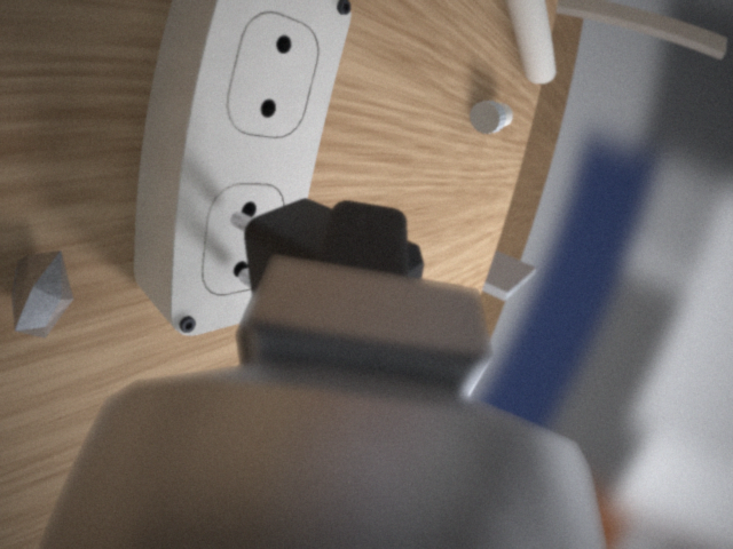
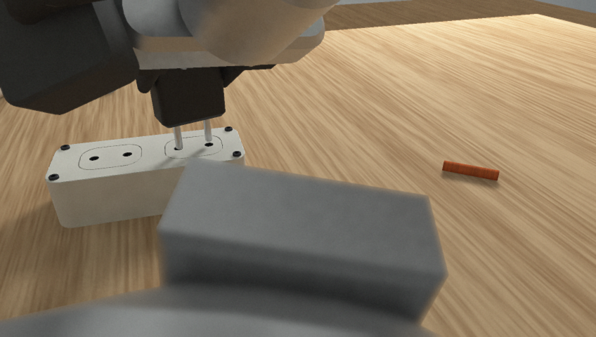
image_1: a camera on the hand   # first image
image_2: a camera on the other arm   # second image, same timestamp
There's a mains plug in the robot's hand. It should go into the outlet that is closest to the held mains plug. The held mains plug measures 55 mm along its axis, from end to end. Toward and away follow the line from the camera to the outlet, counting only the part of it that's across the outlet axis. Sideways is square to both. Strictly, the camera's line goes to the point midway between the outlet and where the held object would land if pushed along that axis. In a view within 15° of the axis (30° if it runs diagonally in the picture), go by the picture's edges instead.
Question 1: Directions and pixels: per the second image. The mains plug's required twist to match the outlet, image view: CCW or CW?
CW
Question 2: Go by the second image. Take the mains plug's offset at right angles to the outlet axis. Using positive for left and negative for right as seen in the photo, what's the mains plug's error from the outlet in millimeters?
-1 mm
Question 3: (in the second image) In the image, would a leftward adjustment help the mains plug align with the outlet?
Yes
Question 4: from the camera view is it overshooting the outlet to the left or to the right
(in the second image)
to the right
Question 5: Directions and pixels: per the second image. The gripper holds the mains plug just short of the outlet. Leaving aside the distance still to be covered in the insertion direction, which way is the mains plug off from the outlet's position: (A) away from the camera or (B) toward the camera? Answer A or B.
B
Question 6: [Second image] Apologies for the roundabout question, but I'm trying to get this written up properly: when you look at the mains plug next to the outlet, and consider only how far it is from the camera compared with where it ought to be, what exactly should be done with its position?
Move it farther from the camera
